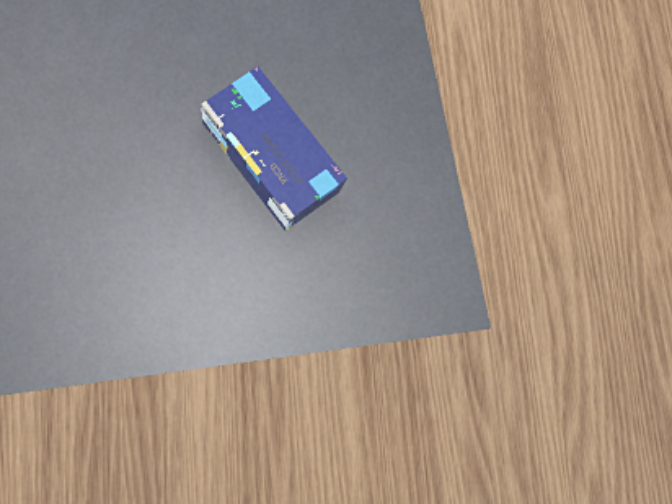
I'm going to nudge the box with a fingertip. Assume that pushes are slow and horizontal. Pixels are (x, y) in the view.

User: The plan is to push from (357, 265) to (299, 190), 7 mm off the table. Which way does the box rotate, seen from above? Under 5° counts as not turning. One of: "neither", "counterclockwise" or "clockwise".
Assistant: neither
